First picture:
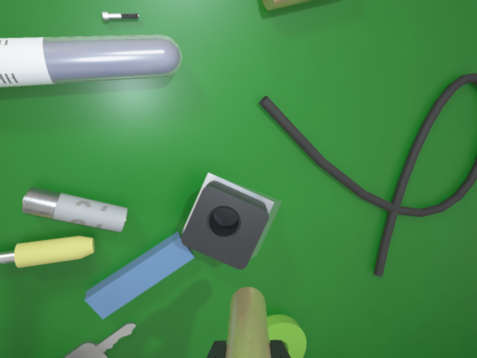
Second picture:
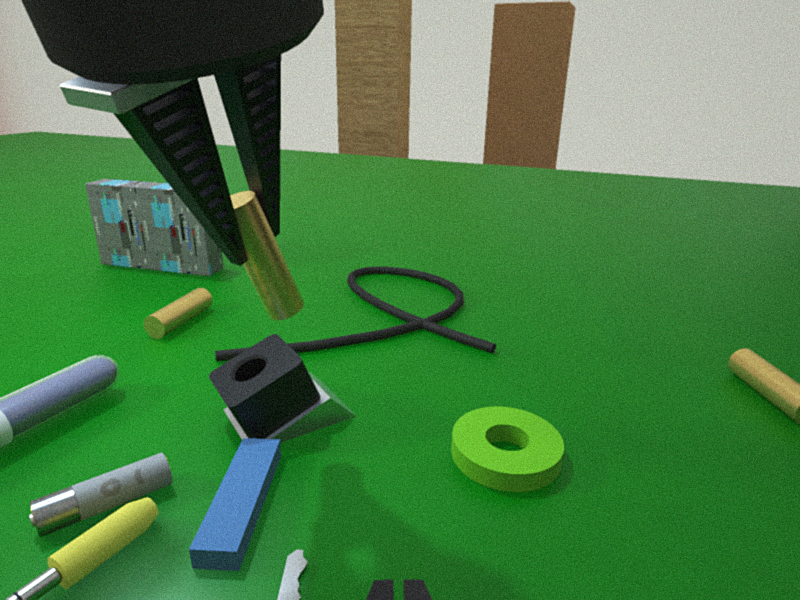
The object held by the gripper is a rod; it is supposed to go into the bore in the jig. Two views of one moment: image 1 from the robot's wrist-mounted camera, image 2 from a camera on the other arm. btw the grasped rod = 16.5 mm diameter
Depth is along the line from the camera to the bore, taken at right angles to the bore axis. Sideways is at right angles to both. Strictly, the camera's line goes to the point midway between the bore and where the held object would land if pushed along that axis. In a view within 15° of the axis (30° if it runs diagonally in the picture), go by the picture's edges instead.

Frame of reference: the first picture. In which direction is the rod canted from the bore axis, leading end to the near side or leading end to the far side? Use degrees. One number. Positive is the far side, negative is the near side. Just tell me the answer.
-1
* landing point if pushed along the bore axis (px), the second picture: [311, 358]
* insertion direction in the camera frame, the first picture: [0.01, -0.10, 0.99]
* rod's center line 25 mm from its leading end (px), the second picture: [264, 262]
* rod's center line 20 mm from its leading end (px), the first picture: [248, 328]
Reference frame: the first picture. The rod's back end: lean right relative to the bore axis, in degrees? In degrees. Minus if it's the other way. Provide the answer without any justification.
0
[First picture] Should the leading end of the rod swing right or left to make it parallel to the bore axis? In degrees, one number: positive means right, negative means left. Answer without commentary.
0
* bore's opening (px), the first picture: [223, 222]
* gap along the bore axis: 0.0305 m
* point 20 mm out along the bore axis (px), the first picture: [220, 232]
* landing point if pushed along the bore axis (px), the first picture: [247, 277]
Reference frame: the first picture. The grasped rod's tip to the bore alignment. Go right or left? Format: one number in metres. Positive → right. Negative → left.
-0.0170
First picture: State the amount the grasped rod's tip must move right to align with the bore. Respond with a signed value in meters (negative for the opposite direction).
-0.0170
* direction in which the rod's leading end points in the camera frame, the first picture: [0.01, -0.13, 0.99]
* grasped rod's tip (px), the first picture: [247, 303]
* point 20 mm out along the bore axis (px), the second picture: [230, 337]
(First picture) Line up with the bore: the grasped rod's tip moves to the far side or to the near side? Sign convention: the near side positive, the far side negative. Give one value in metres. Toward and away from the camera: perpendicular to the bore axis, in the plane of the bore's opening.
0.0297
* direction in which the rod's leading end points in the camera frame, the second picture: [0.27, 0.79, 0.55]
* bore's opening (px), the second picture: [249, 367]
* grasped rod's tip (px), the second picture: [286, 308]
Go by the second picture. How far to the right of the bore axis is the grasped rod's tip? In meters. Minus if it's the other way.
0.0281
